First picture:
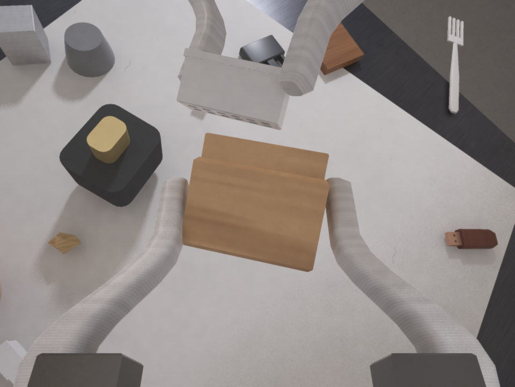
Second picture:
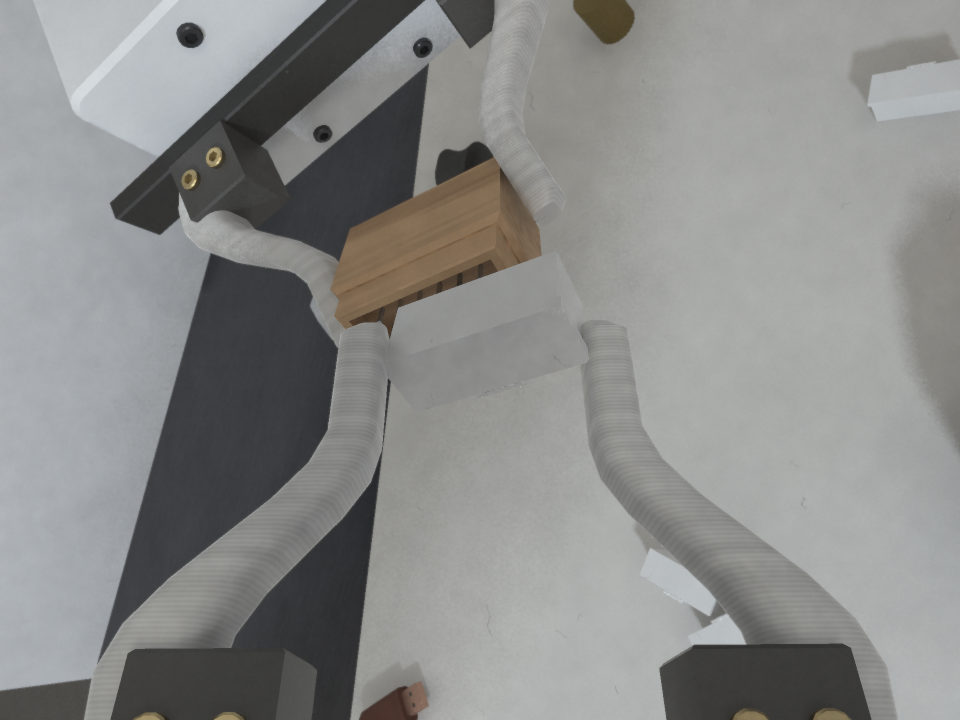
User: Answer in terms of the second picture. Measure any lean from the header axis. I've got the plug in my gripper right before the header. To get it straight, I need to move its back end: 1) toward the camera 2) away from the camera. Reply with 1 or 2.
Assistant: 1
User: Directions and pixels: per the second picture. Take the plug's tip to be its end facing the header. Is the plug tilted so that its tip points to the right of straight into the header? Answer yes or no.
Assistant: yes
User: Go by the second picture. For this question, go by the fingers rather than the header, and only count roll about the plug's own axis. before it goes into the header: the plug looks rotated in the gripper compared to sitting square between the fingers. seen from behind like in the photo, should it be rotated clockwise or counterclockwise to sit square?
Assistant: clockwise
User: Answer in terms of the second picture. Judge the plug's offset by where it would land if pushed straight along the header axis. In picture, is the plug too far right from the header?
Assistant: Yes
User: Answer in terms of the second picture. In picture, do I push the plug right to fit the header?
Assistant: No
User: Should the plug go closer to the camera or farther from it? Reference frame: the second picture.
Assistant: Farther
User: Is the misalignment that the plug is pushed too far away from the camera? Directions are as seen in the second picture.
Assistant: No
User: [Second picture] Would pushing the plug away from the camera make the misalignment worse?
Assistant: No
